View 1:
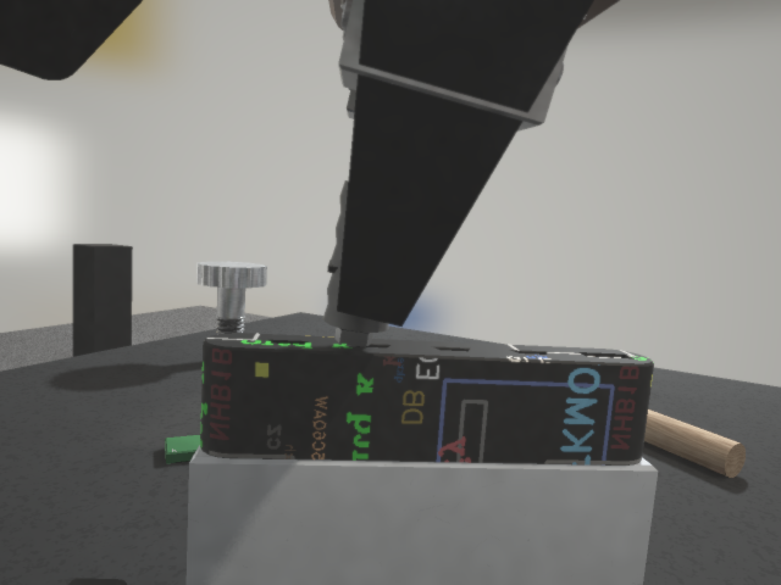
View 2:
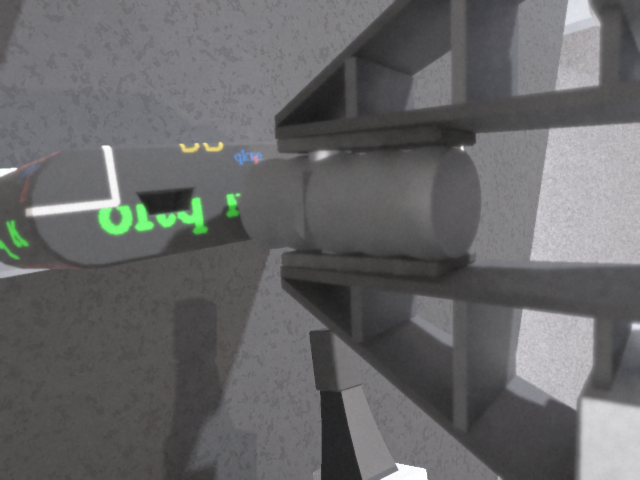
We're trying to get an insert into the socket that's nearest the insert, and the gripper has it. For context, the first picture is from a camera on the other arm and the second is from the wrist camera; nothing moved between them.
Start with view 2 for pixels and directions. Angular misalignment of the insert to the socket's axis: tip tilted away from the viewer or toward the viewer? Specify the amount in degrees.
4.4° toward
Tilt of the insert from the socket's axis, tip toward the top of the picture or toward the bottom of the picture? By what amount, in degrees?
5.5° up
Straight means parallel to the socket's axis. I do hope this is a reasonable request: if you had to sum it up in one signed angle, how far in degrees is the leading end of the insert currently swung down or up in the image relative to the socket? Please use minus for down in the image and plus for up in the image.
+5.5°
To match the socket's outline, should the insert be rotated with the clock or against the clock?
against
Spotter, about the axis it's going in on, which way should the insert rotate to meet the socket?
Counterclockwise
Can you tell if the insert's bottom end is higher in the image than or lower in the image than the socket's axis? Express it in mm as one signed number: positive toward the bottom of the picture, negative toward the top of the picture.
+1.7
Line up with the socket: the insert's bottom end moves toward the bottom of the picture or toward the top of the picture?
up
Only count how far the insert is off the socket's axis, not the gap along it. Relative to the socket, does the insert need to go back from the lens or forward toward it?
Back from the lens, 4.6 mm.
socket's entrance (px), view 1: [371, 345]
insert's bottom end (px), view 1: [352, 343]
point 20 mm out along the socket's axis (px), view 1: [377, 259]
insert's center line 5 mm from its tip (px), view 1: [356, 322]
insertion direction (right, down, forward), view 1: [-0.07, 0.99, 0.12]
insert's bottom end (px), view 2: [252, 203]
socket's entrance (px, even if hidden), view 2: [269, 190]
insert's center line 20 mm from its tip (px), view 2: [352, 203]
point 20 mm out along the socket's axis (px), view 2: [360, 175]
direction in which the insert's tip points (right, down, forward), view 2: [-0.77, -0.04, 0.63]
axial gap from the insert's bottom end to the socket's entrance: 0.7 mm
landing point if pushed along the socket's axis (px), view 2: [250, 203]
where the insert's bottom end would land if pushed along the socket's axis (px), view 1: [352, 346]
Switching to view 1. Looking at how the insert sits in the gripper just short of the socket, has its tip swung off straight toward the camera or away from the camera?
Its tip has swung 5.1° away from the camera.
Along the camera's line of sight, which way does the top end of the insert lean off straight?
Toward the camera
